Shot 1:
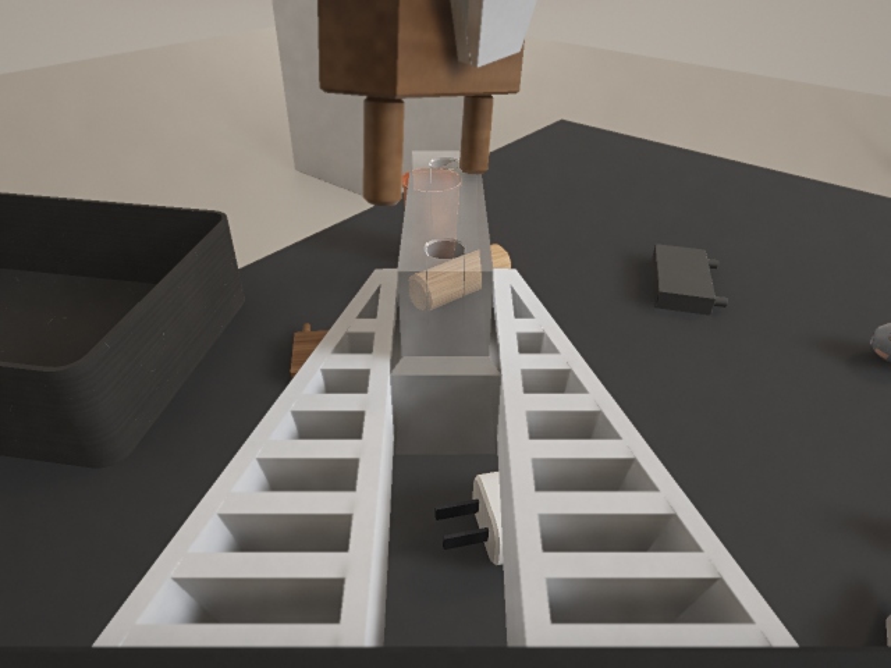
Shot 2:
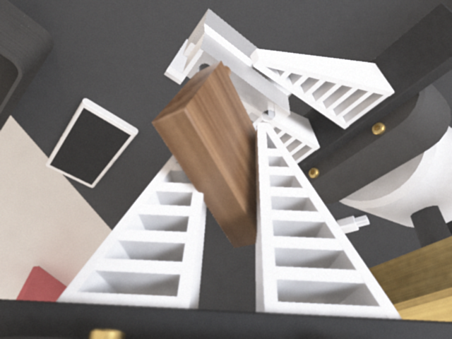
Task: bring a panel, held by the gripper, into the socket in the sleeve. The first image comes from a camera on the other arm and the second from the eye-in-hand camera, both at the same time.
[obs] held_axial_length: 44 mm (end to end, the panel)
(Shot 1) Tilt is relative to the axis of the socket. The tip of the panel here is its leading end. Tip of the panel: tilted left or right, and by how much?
Left by 4°
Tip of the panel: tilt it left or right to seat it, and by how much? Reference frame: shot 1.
Right by 4°
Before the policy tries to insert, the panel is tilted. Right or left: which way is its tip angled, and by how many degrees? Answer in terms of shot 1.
Left, 4 degrees
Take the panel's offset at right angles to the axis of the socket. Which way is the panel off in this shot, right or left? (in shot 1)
It's off to the left.
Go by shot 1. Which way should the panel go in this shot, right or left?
It should go right.
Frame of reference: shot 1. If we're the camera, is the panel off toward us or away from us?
toward us
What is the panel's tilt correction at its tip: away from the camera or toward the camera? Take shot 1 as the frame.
The tip needs 13° away from the camera.
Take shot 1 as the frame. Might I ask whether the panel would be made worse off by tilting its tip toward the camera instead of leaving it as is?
Yes
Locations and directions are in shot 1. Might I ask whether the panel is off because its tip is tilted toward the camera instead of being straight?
Yes
